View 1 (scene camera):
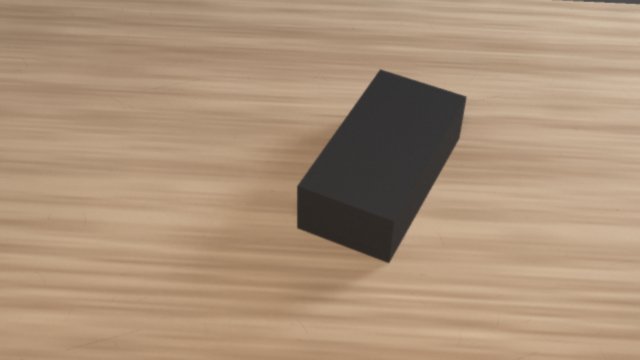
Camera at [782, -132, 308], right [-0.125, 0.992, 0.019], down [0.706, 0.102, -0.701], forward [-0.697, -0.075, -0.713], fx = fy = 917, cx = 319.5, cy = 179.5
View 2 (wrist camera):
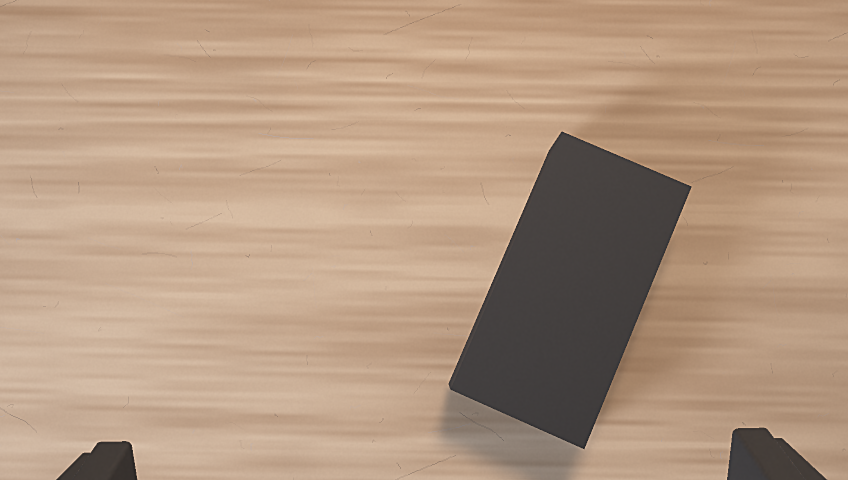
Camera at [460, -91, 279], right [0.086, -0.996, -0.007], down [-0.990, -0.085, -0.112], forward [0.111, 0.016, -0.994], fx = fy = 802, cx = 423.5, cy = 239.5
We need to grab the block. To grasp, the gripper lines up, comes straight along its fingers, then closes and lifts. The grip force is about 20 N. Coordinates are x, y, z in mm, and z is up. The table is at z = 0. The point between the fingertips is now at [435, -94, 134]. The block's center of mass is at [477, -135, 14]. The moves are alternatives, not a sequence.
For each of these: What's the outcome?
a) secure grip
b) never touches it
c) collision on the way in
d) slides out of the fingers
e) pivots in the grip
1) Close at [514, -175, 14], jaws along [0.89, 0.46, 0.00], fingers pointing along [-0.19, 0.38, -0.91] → d
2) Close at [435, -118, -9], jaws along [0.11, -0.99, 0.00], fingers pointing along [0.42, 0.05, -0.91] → c
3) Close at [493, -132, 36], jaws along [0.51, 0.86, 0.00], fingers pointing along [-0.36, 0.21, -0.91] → b
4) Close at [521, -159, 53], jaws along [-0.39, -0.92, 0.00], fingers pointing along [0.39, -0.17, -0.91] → b
